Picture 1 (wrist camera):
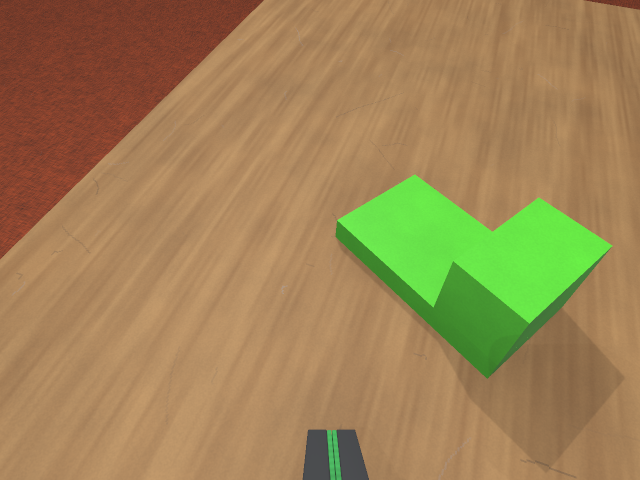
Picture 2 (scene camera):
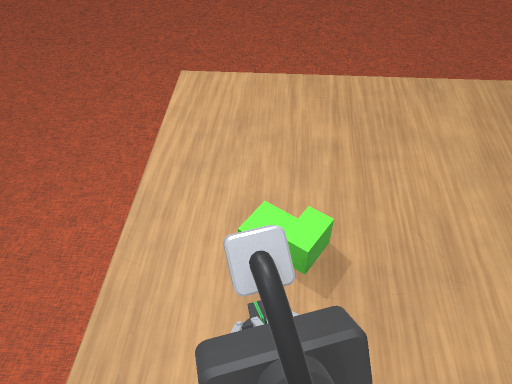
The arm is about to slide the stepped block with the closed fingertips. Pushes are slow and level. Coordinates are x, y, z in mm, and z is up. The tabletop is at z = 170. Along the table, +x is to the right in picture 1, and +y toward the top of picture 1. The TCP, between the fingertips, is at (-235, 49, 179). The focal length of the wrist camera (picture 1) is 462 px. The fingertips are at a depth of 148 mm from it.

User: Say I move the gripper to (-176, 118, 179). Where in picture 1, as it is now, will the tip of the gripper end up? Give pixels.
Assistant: (468, 277)

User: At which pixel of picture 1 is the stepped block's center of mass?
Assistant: (477, 269)

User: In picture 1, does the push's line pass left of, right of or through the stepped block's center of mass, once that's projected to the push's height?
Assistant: Through it

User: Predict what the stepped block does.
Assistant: It slides along with almost no turn.

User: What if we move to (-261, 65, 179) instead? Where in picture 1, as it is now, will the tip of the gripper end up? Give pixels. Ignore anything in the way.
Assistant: (255, 399)
